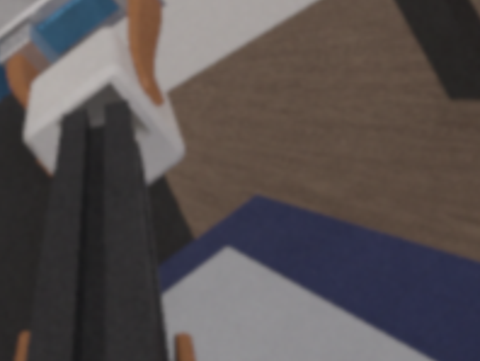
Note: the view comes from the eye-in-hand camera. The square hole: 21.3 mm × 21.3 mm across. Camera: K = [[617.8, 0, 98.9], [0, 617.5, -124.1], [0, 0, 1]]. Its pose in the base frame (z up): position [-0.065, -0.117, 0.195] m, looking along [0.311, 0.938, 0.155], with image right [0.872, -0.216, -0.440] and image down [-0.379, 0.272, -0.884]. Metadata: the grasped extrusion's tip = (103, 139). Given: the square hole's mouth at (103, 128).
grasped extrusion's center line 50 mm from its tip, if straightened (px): (113, 259)
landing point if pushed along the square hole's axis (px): (102, 128)
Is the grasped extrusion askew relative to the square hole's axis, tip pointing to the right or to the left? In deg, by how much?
right, 2°
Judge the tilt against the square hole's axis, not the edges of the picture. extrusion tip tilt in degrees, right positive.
2
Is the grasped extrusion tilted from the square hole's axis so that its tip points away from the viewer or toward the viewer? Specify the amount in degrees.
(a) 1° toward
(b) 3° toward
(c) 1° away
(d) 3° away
d
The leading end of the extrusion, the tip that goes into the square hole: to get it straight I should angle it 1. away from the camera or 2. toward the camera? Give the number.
2
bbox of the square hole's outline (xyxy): [54, 81, 152, 174]
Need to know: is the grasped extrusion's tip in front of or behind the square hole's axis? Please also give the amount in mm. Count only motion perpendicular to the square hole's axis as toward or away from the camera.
in front, 0.1 mm
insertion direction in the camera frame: [-0.04, -0.09, 1.00]
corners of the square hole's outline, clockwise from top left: (54, 123), (110, 81), (152, 133), (97, 174)
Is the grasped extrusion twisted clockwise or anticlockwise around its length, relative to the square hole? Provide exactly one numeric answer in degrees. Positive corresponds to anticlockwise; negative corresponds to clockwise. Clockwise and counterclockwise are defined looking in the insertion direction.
-24
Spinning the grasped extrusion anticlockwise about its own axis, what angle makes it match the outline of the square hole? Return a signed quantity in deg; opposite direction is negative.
24
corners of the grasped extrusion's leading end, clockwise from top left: (62, 114), (128, 98), (144, 163), (78, 179)
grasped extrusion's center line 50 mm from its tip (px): (103, 248)
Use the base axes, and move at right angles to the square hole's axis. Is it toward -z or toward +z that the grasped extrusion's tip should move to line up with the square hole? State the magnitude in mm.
-z, 0.3 mm
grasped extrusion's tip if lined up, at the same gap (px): (104, 139)
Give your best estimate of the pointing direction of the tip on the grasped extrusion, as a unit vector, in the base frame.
[0.33, 0.92, 0.19]
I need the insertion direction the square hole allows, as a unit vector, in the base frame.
[0.31, 0.92, 0.25]
